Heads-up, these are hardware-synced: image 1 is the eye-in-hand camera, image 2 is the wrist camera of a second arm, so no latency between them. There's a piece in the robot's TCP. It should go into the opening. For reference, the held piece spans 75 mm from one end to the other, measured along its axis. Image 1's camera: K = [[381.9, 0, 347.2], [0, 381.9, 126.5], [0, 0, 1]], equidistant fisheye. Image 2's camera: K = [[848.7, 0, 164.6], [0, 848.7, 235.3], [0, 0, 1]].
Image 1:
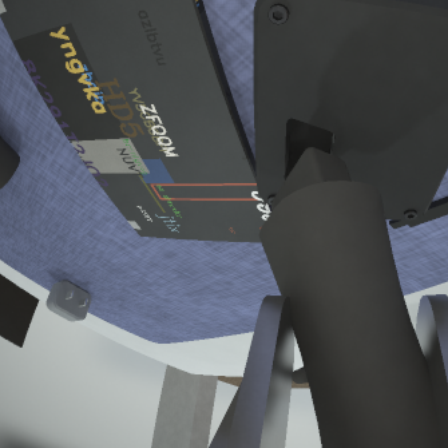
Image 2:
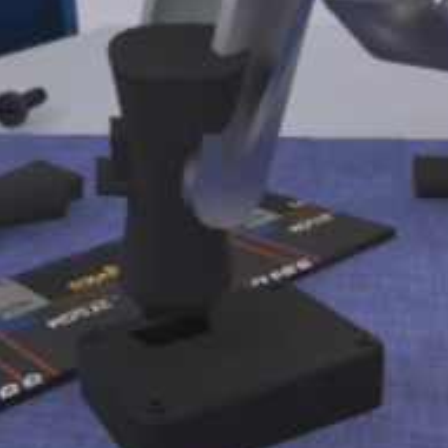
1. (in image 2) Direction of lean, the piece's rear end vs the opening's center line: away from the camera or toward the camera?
toward
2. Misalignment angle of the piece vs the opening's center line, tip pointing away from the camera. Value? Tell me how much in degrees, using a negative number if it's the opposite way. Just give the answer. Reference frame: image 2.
+18.5
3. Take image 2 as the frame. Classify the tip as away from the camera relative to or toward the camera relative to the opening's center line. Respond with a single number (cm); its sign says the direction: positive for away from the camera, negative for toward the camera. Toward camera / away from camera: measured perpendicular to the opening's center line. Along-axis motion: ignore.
-0.1
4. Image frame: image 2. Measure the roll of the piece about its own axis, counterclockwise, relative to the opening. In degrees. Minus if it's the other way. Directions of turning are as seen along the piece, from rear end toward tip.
-21.5
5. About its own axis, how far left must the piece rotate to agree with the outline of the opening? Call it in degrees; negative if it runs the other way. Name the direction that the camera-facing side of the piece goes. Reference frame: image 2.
-21.5
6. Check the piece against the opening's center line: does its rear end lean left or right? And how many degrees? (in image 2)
3.4° right
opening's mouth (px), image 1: [308, 155]
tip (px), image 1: [308, 179]
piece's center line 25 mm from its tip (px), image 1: [334, 273]
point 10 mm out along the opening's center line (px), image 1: [304, 185]
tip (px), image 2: [174, 303]
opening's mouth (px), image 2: [174, 330]
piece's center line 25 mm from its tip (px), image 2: [176, 232]
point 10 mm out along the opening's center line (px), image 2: [171, 297]
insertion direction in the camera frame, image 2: [0.07, 0.93, 0.36]
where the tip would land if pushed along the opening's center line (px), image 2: [176, 331]
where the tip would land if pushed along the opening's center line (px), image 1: [311, 154]
